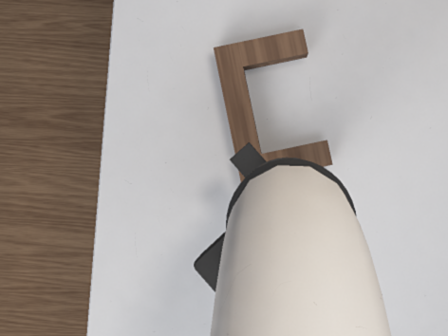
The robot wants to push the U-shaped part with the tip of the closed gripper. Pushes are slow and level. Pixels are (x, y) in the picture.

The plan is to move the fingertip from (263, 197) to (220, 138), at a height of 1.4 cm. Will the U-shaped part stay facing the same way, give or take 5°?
No
